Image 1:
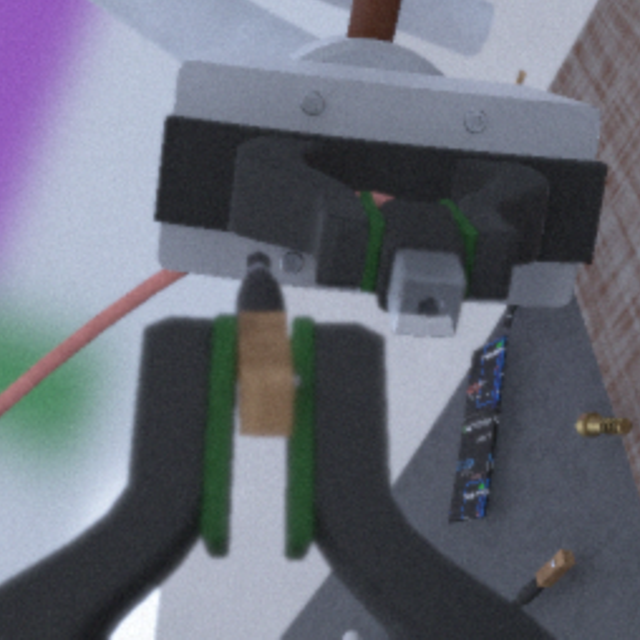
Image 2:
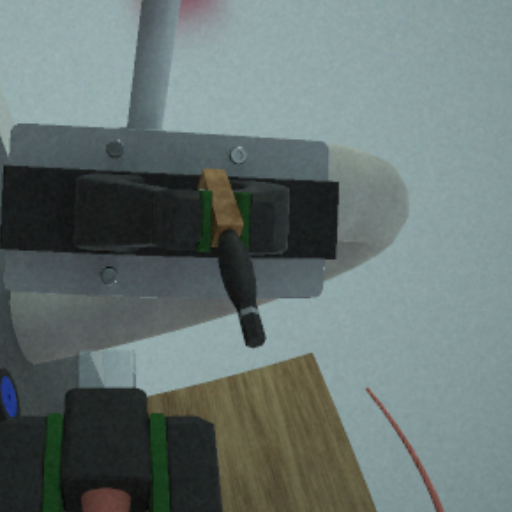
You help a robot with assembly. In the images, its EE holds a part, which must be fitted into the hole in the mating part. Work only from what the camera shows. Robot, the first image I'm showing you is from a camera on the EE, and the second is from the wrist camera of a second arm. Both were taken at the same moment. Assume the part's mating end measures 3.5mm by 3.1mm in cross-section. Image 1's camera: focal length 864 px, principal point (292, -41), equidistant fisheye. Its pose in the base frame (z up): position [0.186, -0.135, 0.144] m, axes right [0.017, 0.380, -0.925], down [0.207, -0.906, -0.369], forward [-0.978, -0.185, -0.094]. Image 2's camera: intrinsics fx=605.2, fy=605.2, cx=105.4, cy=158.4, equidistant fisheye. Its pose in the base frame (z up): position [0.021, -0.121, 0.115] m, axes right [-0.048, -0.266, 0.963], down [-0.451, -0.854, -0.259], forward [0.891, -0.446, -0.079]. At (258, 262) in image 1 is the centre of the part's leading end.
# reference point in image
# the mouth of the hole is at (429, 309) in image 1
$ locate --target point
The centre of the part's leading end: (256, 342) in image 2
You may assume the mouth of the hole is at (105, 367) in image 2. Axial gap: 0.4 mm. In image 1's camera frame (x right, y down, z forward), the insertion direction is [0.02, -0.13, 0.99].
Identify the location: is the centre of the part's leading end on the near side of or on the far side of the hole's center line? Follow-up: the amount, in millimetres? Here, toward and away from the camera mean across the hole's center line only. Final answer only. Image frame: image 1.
near side, 9.6 mm
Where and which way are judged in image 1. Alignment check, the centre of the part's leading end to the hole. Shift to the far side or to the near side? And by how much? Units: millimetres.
far side, 9.6 mm
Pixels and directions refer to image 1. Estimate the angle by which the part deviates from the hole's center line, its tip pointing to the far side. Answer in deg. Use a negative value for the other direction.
6.9
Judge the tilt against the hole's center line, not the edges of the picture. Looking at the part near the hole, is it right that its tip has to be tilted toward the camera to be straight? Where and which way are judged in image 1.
Yes
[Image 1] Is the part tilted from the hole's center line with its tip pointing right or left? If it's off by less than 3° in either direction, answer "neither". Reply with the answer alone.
left
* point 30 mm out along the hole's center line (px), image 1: (463, 445)
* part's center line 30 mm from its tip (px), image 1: (263, 363)
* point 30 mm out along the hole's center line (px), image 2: (105, 249)
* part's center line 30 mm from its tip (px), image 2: (220, 213)
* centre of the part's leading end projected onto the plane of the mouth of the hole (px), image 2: (256, 344)
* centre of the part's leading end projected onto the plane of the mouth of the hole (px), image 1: (258, 261)
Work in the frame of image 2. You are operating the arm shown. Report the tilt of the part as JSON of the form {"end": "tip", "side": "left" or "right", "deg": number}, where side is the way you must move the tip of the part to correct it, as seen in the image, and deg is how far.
{"end": "tip", "side": "left", "deg": 2.1}
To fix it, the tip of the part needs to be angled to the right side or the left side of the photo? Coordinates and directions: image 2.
It needs to be angled to the left side.
